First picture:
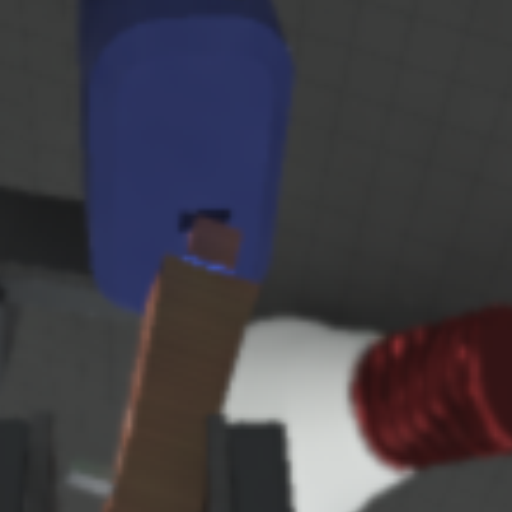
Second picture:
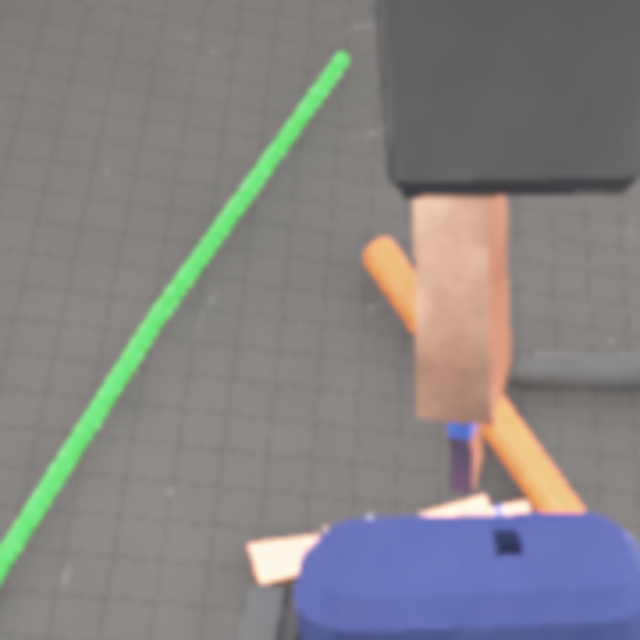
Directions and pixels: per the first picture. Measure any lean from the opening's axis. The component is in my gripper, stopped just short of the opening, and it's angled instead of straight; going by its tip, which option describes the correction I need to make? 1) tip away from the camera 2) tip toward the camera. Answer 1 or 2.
2
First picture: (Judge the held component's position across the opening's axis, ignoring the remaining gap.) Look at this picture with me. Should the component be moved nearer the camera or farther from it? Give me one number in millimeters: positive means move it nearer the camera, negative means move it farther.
-3.4 mm
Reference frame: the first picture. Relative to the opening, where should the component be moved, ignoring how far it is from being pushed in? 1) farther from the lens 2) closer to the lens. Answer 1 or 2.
1
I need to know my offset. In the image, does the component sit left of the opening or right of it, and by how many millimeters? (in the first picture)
Right of it, 0.9 mm
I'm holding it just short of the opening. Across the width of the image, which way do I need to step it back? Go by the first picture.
To the left.
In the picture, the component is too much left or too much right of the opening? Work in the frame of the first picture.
Too much right
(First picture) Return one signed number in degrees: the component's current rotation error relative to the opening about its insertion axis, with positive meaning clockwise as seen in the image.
13.8
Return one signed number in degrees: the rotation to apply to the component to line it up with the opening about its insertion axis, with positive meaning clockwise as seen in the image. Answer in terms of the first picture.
-13.8
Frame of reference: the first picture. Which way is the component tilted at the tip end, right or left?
Right
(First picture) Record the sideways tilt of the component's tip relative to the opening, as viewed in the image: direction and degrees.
Right, 15.4°
